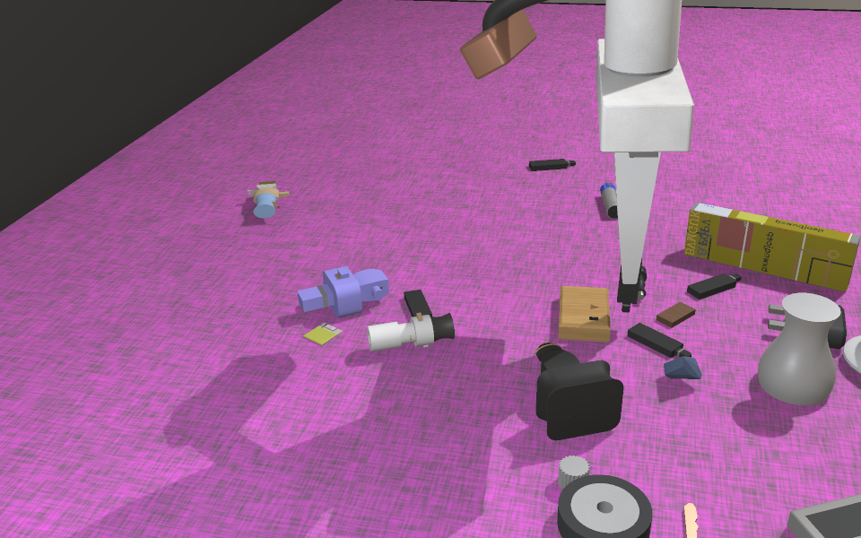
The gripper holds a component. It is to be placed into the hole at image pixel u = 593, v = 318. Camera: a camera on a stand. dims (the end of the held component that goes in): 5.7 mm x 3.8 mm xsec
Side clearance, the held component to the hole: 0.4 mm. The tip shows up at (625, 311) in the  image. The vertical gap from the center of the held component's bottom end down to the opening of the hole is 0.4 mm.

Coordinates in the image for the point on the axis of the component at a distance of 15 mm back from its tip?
(627, 295)
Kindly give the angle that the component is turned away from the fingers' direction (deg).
8.6
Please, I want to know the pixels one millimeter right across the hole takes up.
1.4
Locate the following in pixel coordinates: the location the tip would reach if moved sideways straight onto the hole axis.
(593, 318)
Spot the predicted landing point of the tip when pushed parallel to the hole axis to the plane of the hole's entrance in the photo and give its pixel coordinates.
(625, 311)
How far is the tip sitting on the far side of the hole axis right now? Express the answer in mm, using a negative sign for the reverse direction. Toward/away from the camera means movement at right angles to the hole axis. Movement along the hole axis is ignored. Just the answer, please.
13.1
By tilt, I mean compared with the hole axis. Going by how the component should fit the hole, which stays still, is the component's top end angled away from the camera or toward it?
The top end is angled 8.2 degrees toward the camera.
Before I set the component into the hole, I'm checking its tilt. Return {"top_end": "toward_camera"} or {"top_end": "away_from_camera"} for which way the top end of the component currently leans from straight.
{"top_end": "toward_camera"}
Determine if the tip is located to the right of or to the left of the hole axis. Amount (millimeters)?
21.9 mm right
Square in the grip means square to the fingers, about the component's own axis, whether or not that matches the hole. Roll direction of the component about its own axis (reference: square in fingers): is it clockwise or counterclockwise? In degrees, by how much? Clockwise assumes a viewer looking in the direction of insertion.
Can't tell exactly from this view: somewhere between 42.0° clockwise and 12.0° counterclockwise. A closer look or another angle would help.
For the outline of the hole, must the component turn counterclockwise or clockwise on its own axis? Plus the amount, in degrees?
Can't tell exactly from this view: somewhere between 30.0° clockwise and 24.0° counterclockwise. A closer look or another angle would help.
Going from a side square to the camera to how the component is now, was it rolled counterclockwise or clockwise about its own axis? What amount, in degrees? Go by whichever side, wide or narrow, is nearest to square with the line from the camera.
Can't tell exactly from this view: probably between 42.0° clockwise and 12.0° counterclockwise. A closer look or another angle would help.
